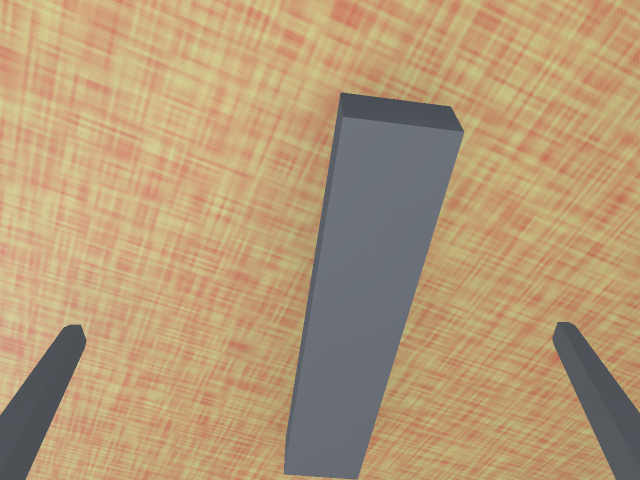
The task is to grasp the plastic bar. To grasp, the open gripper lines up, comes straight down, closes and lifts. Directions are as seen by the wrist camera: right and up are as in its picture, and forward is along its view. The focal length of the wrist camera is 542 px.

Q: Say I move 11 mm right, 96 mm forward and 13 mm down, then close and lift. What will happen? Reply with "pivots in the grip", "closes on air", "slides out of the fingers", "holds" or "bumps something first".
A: holds
